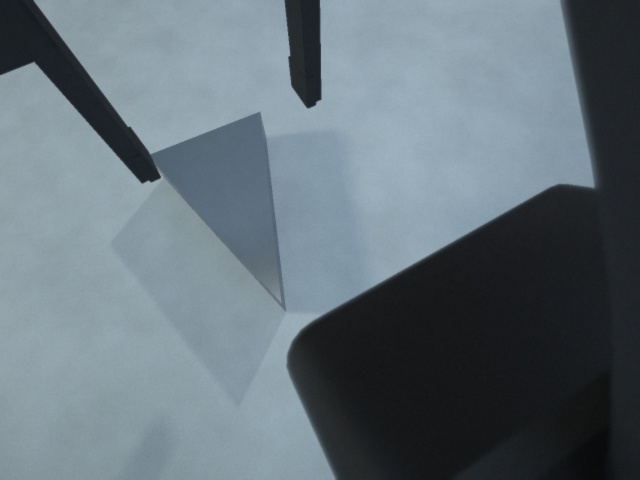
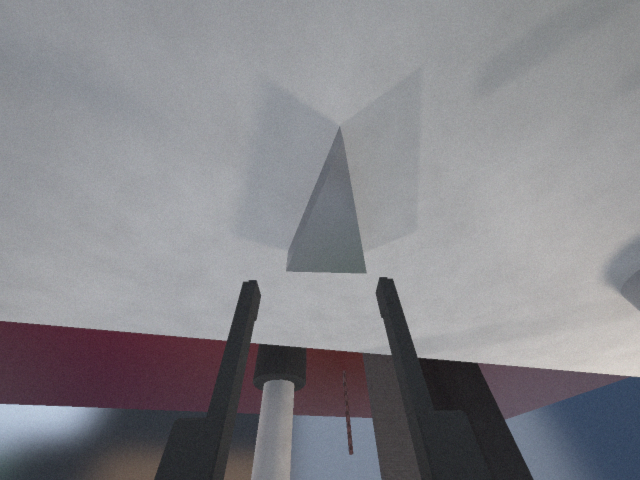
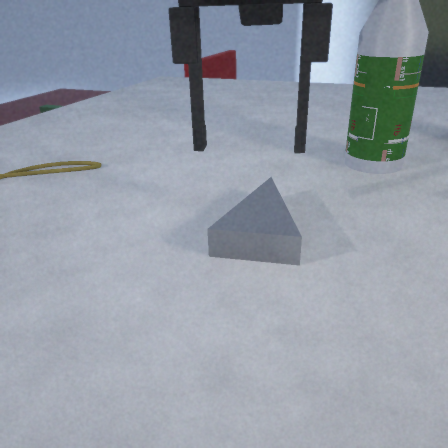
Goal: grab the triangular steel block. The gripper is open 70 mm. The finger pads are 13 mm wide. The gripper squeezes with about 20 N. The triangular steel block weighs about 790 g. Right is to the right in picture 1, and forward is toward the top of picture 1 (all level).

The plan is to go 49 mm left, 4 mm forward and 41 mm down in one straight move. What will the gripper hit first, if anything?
Nothing
